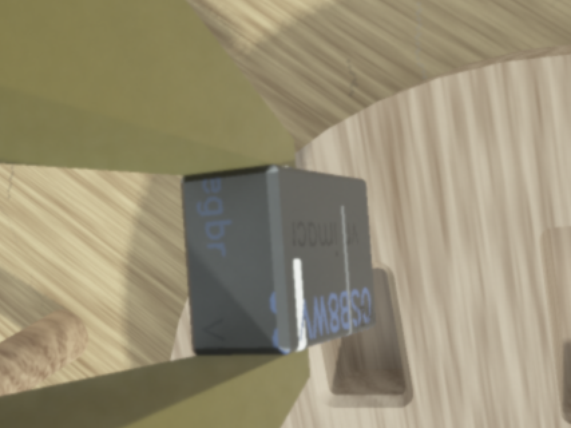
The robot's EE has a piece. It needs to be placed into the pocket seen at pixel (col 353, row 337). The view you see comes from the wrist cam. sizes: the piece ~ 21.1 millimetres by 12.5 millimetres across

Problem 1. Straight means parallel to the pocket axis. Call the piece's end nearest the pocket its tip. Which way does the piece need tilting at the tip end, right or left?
Left
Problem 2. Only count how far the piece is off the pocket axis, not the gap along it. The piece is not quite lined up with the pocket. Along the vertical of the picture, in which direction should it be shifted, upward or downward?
Downward
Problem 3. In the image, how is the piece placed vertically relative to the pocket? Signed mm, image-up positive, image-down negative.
+18 mm
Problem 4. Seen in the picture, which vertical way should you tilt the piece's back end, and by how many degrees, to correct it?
Down, 14°
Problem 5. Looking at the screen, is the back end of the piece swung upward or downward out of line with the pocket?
upward
